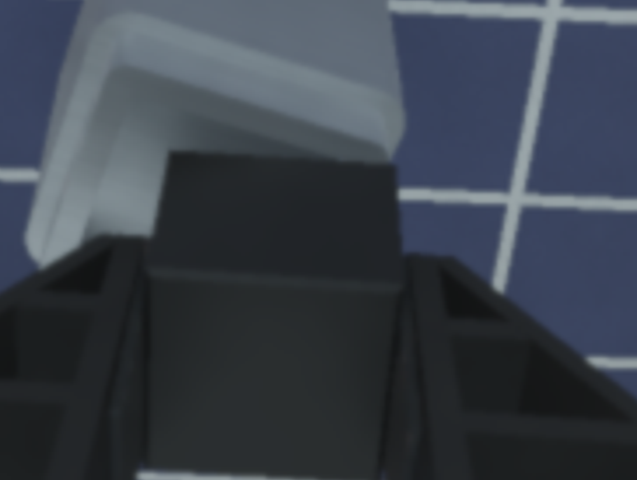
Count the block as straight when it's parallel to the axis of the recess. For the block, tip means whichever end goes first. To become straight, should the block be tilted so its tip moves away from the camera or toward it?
It should be tilted so its tip moves toward the camera.
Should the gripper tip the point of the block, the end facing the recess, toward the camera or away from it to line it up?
Toward the camera
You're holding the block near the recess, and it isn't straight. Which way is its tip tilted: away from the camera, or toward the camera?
away
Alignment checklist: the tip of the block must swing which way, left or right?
left
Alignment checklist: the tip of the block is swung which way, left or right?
right
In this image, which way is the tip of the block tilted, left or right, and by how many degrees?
Right, 2 degrees
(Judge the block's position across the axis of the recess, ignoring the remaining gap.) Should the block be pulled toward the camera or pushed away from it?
pulled
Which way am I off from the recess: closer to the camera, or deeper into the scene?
Deeper into the scene.
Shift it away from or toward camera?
Toward
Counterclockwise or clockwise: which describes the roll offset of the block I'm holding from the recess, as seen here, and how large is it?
Counterclockwise, 17°.
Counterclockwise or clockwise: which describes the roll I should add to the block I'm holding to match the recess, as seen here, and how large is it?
Clockwise, 17°.
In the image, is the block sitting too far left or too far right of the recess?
Right
